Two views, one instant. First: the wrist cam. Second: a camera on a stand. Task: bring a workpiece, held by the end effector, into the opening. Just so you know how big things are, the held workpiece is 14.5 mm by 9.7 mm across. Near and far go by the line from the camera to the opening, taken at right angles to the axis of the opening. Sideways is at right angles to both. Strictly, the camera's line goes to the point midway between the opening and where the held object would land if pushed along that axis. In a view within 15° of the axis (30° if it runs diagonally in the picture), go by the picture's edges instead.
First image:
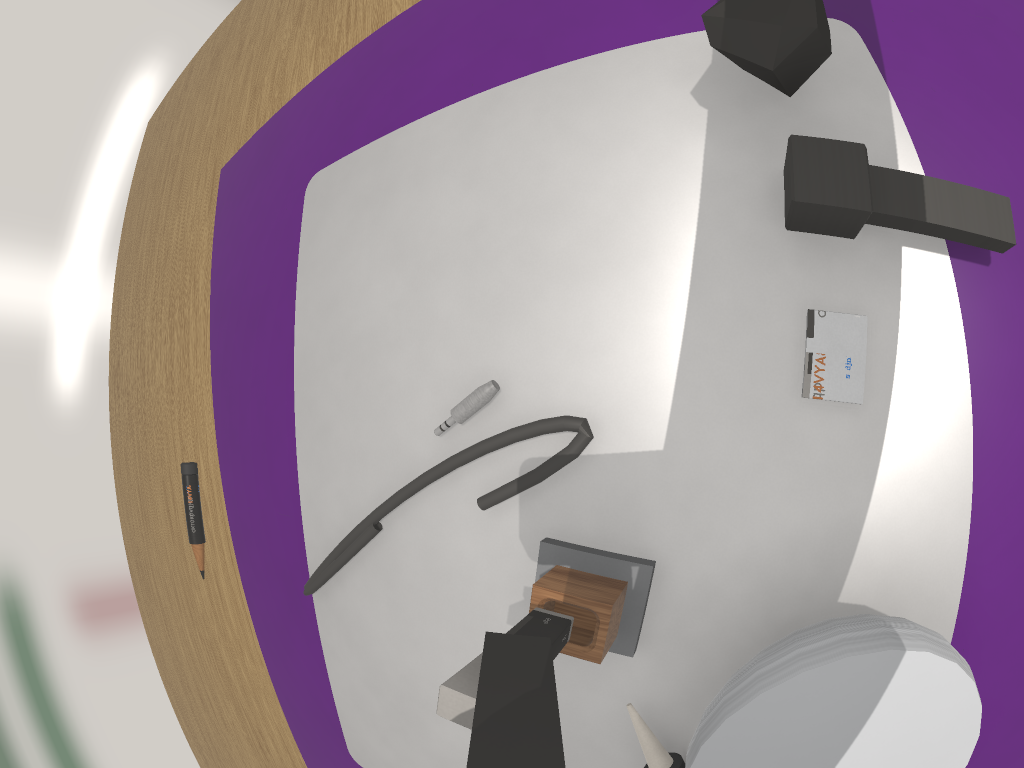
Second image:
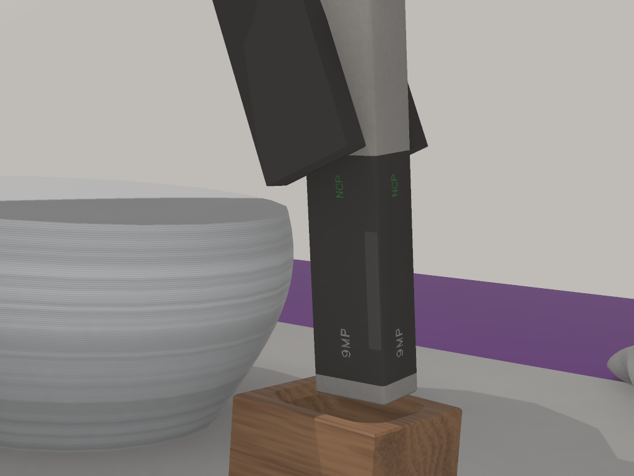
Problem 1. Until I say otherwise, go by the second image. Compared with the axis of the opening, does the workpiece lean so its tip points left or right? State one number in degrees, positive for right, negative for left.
6
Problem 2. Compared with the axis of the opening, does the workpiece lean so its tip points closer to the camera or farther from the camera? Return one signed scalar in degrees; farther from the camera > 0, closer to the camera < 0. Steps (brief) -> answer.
If it were straight, the workpiece would be seen about 76° from end-on
It's seen about 73° from end-on
Its rear end leans 76 - 73 = 3° closer to the camera, so its tip points farther from the camera
Answer: 3
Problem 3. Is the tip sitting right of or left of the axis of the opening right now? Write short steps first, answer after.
Tip at [366, 391], opening at [348, 400]
Gap along the axis ≈ 2.7 mm
Pushed straight in, it lands at [365, 407]
Its miss has a component of 17.7 px right
Scale that way ≈ 5.92 px/mm
Offset = 17.7 / 5.92 = 3.0 mm
Answer: right
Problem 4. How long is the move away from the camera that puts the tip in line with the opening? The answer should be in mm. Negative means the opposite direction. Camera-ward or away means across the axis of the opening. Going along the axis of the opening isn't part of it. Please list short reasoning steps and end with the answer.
The second image: tip at [366, 391], opening at [348, 400]
The first image: tip at [552, 623], opening at [566, 625]
Let g be the gap along the axis, d the offset away from the second image's camera, and s the offset to the right in the second image
s ≈ 3.0 mm
In the second image it looks 1.7 mm out along the axis: 0.97 g + 0.26 d = 1.7
In the first image it looks -4.3 mm across the axis (right is positive): 0.88 d - 0.47 s = -4.3
Solving: g = 2.6 mm, d = -3.3 mm
Answer: 3.3
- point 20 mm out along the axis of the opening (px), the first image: [543, 651]
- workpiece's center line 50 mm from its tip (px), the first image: [491, 685]
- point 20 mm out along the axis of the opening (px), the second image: [356, 285]
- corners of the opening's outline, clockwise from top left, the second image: [273, 395], [329, 381], [423, 406], [368, 422]
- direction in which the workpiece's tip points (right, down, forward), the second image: [0.04, 0.98, 0.17]
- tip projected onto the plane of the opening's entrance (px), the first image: [555, 620]
